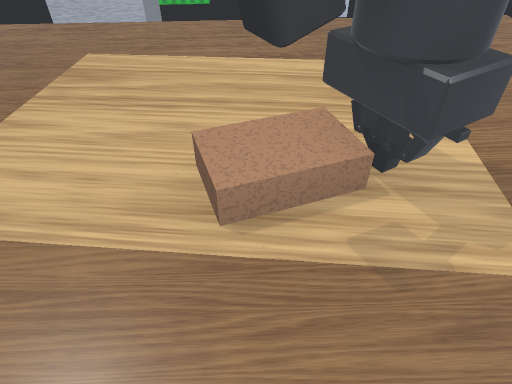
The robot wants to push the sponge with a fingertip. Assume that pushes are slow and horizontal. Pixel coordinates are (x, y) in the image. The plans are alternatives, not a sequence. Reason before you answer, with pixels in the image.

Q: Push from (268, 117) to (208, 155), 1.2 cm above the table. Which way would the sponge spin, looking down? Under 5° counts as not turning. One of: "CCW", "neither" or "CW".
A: Center of mass: (277, 159)
Looking along the push, its line passes 4.4 cm right of the center of mass.
Pushing on the right turns it counterclockwise.
Answer: CCW

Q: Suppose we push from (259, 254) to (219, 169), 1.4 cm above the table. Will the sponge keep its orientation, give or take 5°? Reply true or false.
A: Center of mass: (277, 159)
Looking along the push, its line passes 4.1 cm left of the center of mass.
Pushing on the left turns it clockwise.
Answer: false
